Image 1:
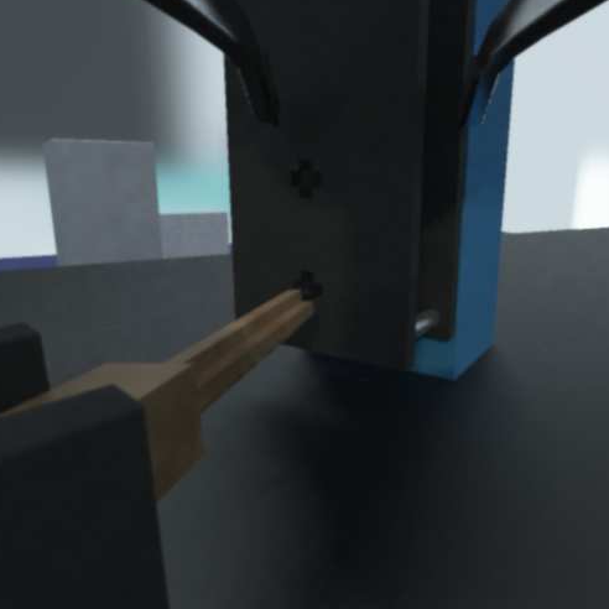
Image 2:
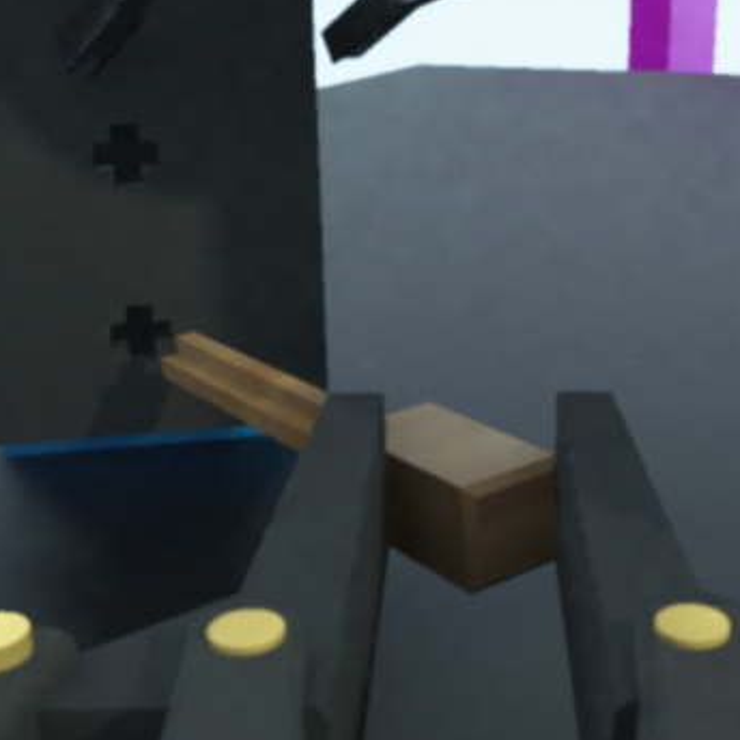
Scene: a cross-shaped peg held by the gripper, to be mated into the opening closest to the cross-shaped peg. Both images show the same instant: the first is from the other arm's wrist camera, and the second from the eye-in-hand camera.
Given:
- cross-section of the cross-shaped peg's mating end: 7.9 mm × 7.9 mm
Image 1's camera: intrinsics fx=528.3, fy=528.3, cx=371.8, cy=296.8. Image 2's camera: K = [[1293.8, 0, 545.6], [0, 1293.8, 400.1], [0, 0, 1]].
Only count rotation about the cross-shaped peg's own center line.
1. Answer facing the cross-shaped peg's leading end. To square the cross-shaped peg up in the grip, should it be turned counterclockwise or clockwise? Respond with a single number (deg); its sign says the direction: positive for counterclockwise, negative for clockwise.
6

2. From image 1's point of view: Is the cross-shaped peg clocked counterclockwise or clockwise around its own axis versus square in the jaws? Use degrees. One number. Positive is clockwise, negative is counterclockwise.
-6
